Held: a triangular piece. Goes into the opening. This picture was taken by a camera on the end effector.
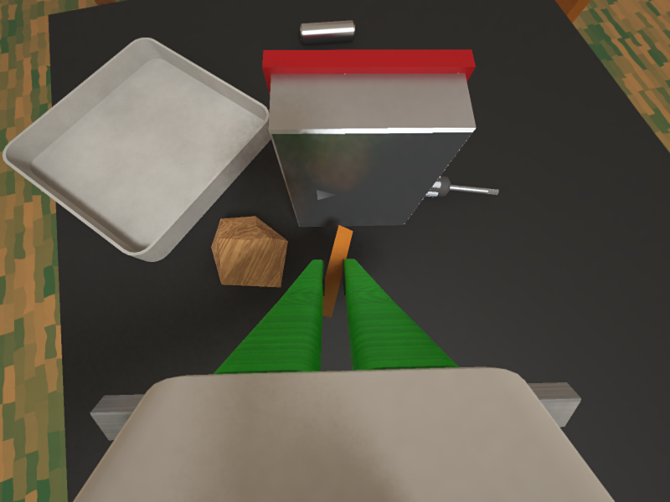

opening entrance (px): (323, 195)
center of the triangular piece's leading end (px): (343, 228)
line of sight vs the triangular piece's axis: 71°
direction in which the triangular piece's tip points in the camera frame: [0.24, -0.94, 0.24]
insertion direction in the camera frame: [-0.03, -0.96, 0.27]
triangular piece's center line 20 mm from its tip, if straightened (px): (344, 261)
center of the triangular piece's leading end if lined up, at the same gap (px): (324, 221)
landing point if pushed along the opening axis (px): (342, 203)

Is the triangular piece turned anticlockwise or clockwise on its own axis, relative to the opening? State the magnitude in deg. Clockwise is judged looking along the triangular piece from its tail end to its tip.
Can't tell exactly from this view: probably between 21° clockwise and 8° anticlockwise. A closer look or another angle would help.

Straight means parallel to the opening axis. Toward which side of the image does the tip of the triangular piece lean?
Right

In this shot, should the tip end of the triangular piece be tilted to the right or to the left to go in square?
It should be tilted to the left.

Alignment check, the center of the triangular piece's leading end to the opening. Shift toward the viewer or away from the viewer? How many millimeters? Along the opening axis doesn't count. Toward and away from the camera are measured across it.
12.1 mm toward
